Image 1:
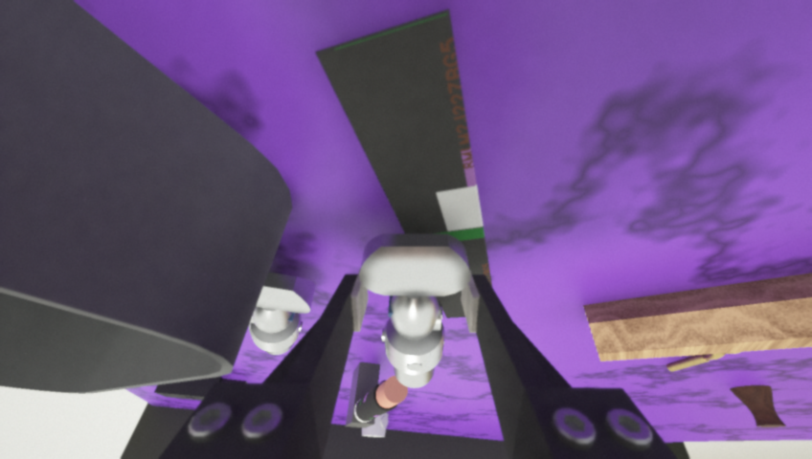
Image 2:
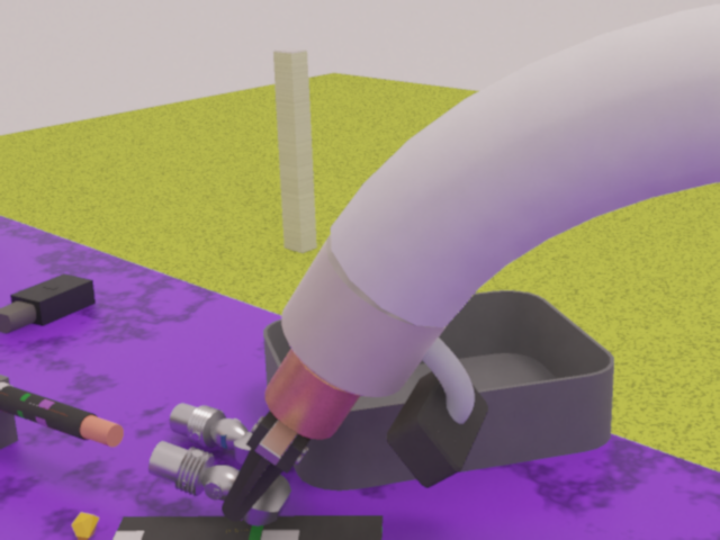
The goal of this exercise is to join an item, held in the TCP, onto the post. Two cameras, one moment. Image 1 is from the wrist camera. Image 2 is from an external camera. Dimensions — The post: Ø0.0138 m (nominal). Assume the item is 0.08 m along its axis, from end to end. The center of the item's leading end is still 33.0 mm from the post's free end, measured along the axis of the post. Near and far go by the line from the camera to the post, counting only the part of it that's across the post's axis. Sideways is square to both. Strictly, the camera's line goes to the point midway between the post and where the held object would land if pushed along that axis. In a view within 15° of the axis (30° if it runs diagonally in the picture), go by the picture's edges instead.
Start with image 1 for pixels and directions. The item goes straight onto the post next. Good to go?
No. Tilt the item's tail end 16° to the right and 16° toward the bottom of the picture, pivoting on its leading end. Move the item 1 mm to the left and 5 mm toward the bottom of the picture. Then push it straight on.
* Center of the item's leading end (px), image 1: (414, 367)
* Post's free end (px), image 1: (396, 389)
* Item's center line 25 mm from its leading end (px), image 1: (414, 337)
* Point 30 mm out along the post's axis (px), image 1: (411, 378)
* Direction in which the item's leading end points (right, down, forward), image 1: [0.01, 0.79, 0.62]
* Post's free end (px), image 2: (115, 435)
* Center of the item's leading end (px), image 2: (156, 457)
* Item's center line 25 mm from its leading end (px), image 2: (195, 472)
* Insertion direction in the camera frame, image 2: [-0.82, -0.16, 0.54]
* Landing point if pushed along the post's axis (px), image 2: (115, 443)
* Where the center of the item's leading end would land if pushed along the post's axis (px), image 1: (397, 379)

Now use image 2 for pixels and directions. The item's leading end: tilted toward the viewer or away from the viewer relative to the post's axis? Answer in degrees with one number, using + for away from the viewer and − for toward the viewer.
-22

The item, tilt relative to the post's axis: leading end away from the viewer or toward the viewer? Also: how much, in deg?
22° toward
